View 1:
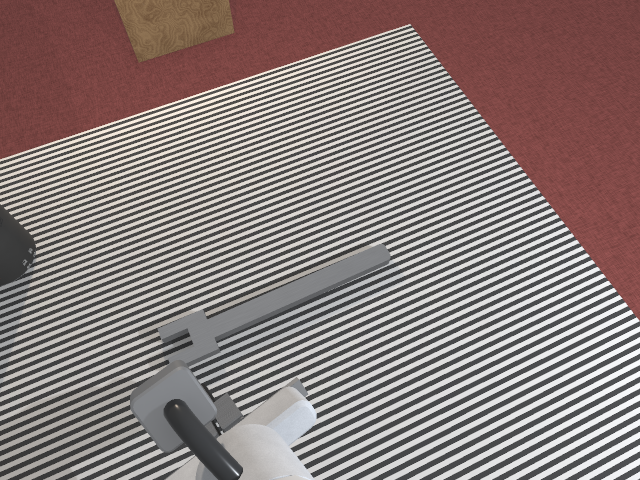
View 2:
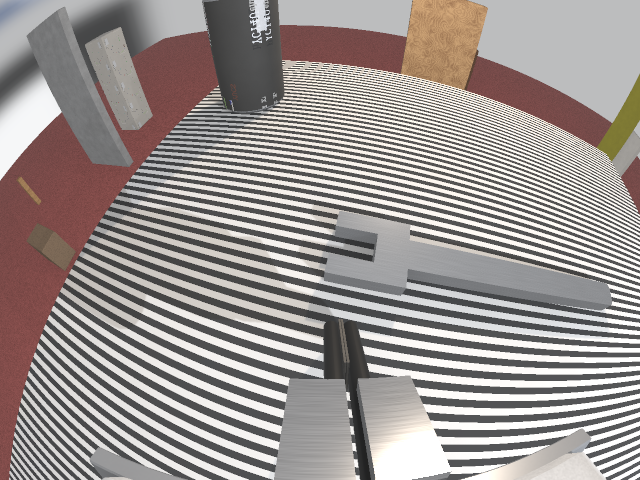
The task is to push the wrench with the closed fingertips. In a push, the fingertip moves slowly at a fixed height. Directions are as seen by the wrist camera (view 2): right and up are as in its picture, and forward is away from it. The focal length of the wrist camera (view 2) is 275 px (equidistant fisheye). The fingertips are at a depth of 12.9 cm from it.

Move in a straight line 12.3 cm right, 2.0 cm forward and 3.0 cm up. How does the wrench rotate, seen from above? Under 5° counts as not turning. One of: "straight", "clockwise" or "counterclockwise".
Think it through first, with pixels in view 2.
The push goes from [340, 331] to [520, 261].
In view 2, it goes mostly right.
The center of mass is at [494, 276].
The push's line passes through the center of mass.
Pushing right, through the center of mass, slides it with almost no turn.
Answer: straight

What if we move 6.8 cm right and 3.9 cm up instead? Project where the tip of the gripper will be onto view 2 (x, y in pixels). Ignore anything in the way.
[468, 251]

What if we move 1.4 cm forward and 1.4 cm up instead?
[338, 298]

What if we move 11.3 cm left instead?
[138, 318]
